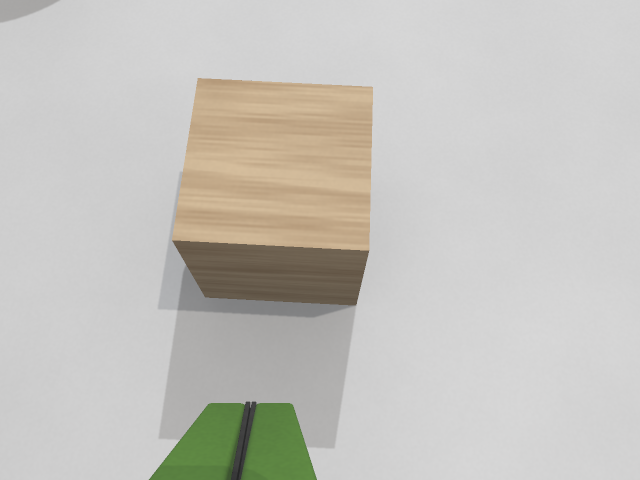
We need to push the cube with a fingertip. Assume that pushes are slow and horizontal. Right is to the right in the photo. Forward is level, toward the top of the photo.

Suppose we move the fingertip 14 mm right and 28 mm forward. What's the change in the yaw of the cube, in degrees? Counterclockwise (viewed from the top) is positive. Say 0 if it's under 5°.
11
